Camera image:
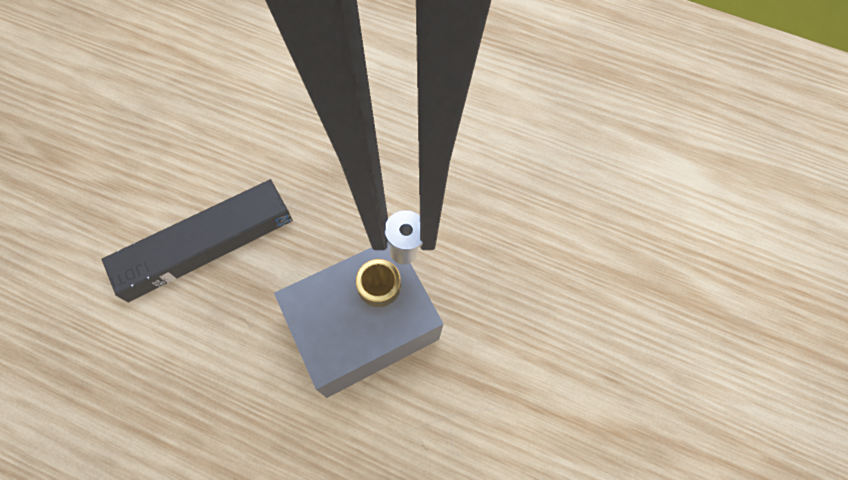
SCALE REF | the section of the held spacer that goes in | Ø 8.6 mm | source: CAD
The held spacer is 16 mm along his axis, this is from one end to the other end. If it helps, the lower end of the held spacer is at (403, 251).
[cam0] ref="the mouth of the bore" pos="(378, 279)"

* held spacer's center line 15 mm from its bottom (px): (405, 231)
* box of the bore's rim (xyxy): [361, 263, 394, 295]
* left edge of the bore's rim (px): (361, 280)
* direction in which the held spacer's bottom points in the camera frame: [-0.08, 0.39, 0.92]
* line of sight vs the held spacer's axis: 22 deg
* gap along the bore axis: 8 mm
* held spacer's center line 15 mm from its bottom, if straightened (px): (403, 231)
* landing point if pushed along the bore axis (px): (403, 260)
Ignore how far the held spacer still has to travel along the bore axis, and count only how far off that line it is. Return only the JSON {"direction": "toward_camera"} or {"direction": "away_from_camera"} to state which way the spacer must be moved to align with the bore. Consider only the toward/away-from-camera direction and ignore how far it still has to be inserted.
{"direction": "toward_camera"}
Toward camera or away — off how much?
6 mm away from the camera.
